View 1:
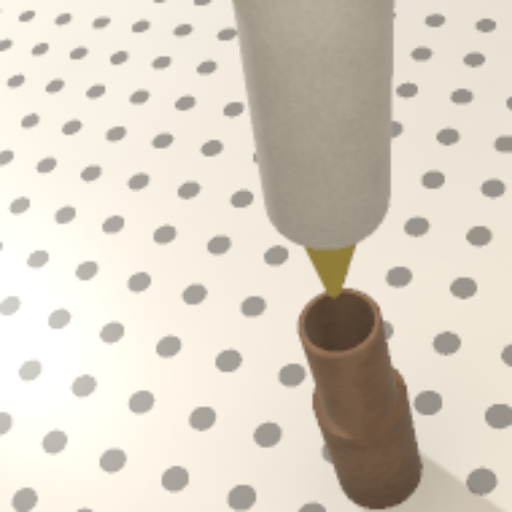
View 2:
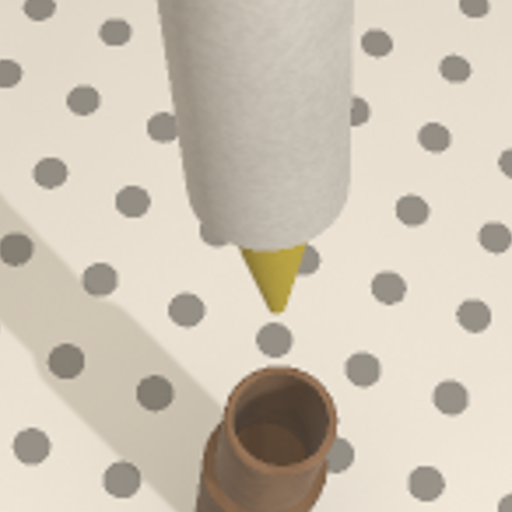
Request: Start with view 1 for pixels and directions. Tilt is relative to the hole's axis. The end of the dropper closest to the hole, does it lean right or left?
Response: It leans left.
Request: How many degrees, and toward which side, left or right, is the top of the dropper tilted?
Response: 5 degrees, right
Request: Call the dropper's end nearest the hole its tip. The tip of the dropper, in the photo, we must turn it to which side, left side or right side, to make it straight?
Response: right
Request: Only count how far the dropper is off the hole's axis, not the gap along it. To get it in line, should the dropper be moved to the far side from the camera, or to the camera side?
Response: To the far side from the camera, 9 mm.
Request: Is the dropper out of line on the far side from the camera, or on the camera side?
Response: On the camera side, 9 mm.
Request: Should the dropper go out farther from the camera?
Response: Yes
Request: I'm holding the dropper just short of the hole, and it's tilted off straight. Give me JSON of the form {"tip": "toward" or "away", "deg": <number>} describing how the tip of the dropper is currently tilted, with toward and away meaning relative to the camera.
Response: {"tip": "away", "deg": 10}
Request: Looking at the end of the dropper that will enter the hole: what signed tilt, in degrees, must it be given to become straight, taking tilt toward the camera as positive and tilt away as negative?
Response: 10°
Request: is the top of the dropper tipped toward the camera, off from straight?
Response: yes
